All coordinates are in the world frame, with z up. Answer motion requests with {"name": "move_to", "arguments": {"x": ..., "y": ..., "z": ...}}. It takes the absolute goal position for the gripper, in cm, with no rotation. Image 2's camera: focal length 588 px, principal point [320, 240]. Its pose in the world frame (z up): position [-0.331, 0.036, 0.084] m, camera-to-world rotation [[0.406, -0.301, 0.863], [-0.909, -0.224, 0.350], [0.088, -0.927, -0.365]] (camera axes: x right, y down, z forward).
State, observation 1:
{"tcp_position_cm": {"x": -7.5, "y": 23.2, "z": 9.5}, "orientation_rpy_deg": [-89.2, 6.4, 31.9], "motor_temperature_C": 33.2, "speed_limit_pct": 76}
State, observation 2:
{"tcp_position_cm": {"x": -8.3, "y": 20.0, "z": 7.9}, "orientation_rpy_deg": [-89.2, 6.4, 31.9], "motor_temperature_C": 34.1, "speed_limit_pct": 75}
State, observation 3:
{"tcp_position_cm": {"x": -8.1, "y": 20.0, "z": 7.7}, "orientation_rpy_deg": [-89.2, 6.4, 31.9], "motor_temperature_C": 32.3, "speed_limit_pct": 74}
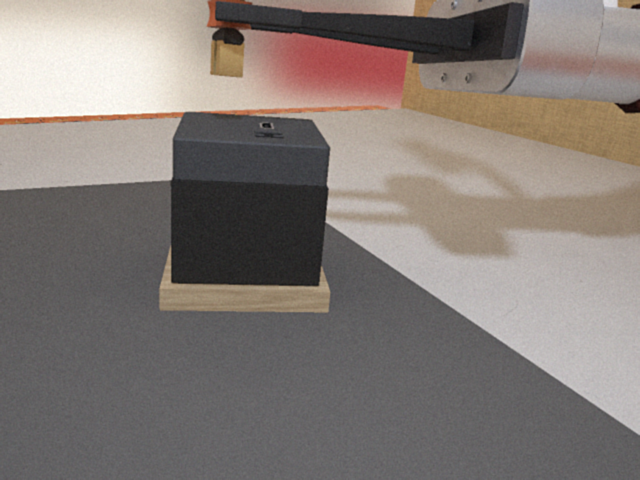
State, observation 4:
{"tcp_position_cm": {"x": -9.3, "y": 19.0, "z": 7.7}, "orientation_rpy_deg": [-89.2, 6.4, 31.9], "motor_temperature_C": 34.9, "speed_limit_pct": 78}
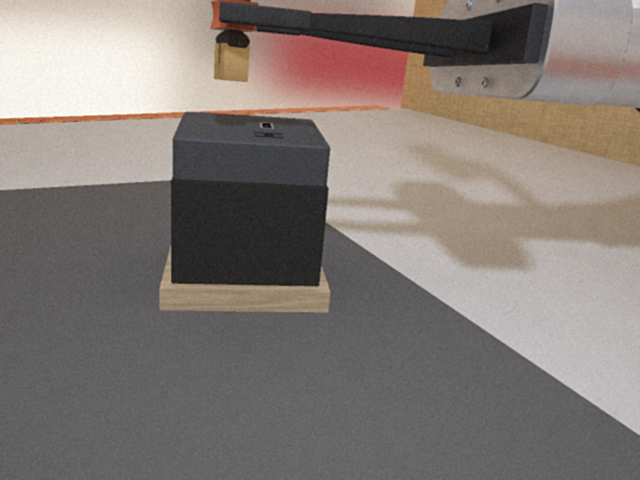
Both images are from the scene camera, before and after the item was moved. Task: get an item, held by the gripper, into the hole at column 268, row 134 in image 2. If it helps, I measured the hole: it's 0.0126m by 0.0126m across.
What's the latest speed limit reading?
78%
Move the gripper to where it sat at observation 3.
{"name": "move_to", "arguments": {"x": -8.1, "y": 20.0, "z": 7.7}}
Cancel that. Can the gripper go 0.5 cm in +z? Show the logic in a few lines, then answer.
Now at {"x": -9.3, "y": 19.0, "z": 7.7}
Move by {"x": 0.0, "y": 0.0, "z": 0.5}
x: -9.3 + 0.0 = -9.3
y: 19.0 + 0.0 = 19.0
z: 7.7 + 0.5 = 8.2
Answer: {"name": "move_to", "arguments": {"x": -9.3, "y": 19.0, "z": 8.2}}
